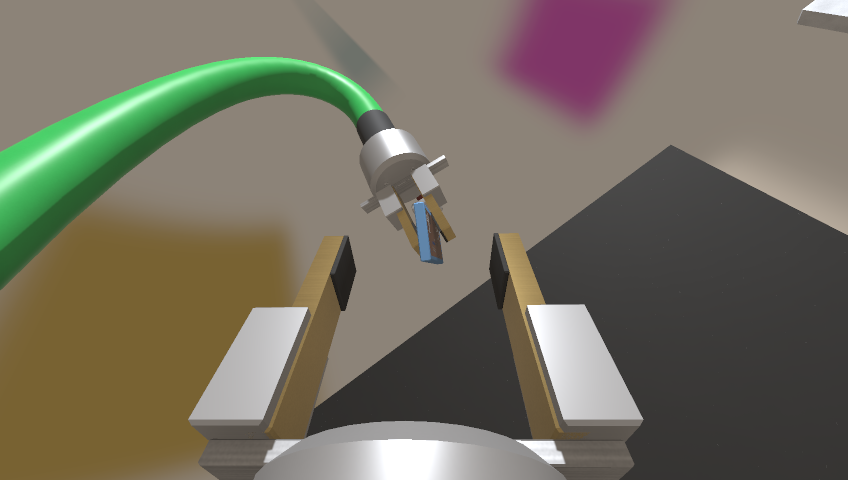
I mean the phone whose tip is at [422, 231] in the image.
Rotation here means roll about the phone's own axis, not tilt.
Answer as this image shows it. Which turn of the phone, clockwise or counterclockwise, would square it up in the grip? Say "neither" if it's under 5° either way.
counterclockwise
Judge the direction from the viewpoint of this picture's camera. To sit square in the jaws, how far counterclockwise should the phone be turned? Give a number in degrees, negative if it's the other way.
+22
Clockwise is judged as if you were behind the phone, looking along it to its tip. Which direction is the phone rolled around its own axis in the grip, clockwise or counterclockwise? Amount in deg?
counterclockwise, 22°
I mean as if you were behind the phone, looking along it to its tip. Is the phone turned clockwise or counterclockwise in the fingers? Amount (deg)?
counterclockwise, 22°
